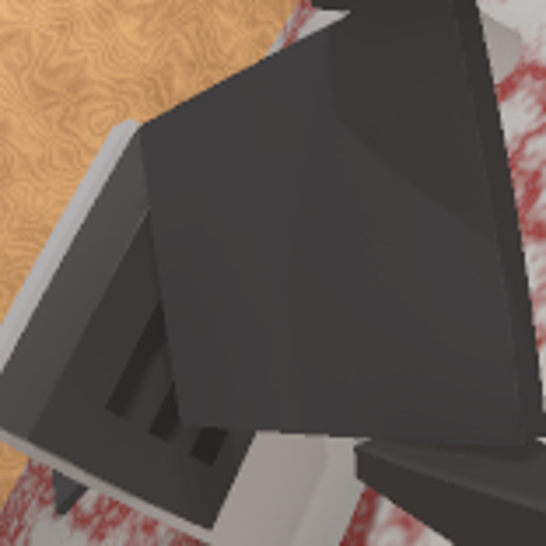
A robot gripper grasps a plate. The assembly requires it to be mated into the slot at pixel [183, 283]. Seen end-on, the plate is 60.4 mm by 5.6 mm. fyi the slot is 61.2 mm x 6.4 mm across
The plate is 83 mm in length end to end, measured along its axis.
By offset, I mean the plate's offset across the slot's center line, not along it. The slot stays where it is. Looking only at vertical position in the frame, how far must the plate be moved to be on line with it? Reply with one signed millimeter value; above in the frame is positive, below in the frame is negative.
-2 mm

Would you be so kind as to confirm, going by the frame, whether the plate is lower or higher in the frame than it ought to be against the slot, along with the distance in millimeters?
Higher, 2 mm

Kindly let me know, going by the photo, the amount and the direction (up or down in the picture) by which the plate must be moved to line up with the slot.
Down, 2 mm

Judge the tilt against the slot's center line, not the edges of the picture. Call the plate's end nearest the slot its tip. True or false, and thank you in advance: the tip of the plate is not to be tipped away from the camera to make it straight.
False

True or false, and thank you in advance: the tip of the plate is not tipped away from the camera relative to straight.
True

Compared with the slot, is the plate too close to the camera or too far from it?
Too close

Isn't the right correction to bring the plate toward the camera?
No

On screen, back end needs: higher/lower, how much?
Lower, 3°

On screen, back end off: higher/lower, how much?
Higher, 3°

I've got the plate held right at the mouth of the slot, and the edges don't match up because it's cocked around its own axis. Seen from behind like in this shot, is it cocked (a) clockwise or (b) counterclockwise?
b
